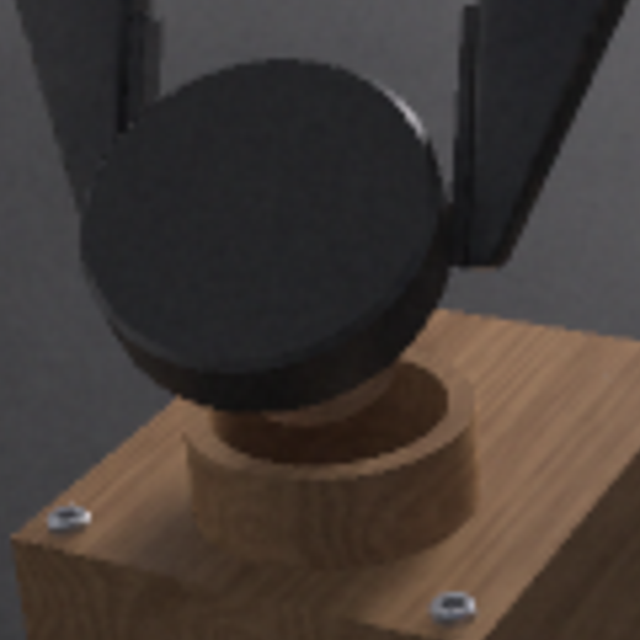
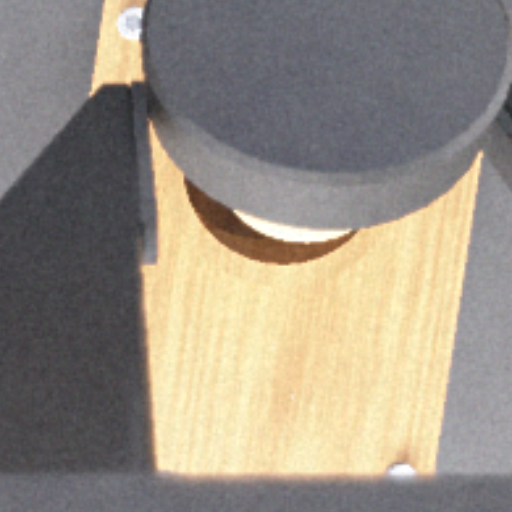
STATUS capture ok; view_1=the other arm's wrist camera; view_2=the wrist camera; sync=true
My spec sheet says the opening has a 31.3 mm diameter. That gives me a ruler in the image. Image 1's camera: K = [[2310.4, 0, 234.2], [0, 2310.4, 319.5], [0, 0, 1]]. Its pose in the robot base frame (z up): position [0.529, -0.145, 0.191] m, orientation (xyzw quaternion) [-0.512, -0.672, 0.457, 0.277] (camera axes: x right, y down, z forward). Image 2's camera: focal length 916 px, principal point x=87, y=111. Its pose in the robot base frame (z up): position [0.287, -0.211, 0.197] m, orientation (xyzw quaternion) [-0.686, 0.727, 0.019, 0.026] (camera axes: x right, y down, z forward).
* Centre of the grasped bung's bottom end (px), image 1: x=315, y=342
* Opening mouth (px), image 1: x=328, y=406
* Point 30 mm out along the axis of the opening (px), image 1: x=309, y=192
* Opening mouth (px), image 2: x=282, y=165
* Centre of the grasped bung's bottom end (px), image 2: x=298, y=169
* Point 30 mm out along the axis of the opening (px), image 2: x=317, y=177
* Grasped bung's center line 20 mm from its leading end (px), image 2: x=311, y=88
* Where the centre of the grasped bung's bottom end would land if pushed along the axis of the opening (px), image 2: x=289, y=165
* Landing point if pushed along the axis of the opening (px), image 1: x=320, y=405
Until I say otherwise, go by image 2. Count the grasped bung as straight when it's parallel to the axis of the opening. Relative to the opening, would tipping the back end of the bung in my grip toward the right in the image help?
Yes
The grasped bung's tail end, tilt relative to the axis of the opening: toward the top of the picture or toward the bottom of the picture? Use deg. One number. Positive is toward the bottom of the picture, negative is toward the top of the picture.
-34
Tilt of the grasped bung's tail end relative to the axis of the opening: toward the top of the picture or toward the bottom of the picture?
Up
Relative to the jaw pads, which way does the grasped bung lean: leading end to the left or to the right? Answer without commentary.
Right
